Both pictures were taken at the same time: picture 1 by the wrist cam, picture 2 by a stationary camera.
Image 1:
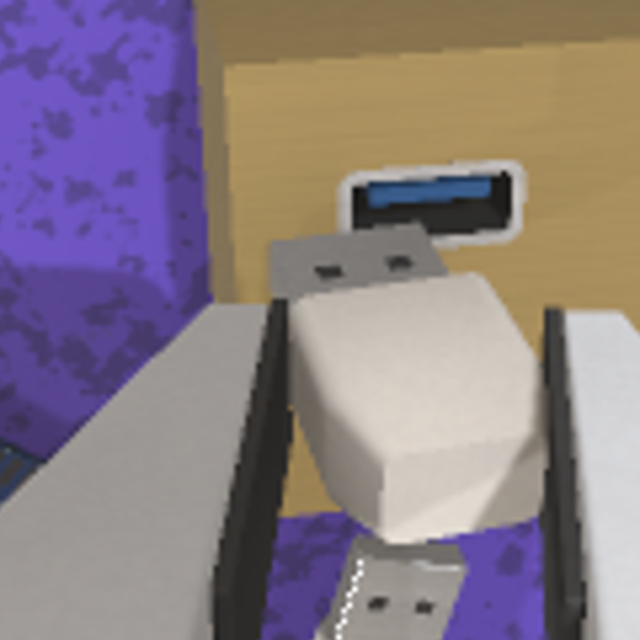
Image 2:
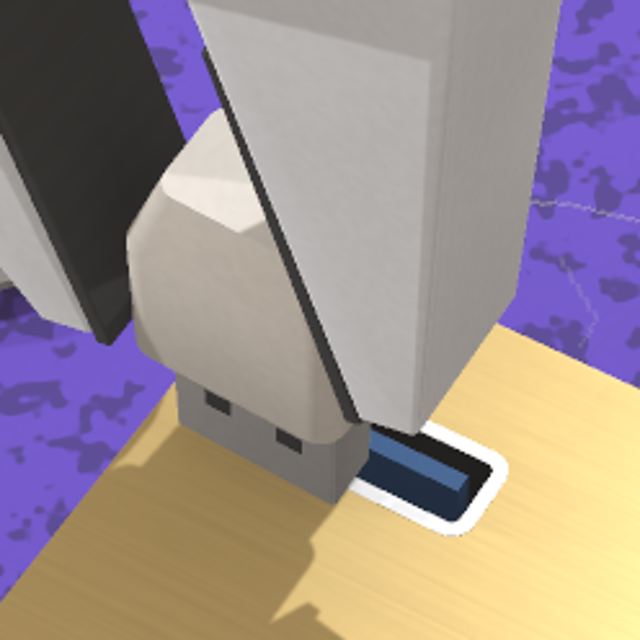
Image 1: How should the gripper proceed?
Swing the grasped USB stick's back end 4° left and 4° towards the camera, pivoting on its tip. Shift the grasped USB stick 7.7 mm right. Then guide it straight in.
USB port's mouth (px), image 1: (432, 207)
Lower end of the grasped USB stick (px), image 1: (345, 255)
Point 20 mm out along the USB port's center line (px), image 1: (496, 339)
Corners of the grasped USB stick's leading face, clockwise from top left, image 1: (267, 240), (420, 220), (418, 269), (269, 290)
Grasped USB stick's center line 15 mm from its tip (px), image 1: (399, 362)
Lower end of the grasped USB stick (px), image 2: (273, 439)
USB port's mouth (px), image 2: (391, 456)
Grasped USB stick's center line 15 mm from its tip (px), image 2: (270, 318)
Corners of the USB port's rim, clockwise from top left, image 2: (330, 388), (496, 467), (455, 526), (287, 444)
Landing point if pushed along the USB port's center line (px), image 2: (274, 446)
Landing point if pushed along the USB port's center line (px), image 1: (343, 251)
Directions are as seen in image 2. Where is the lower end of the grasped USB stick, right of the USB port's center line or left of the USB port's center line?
Left
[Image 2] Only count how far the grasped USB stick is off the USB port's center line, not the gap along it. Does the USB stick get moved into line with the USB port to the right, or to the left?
right
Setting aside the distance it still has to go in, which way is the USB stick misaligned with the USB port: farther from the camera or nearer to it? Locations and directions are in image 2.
Farther
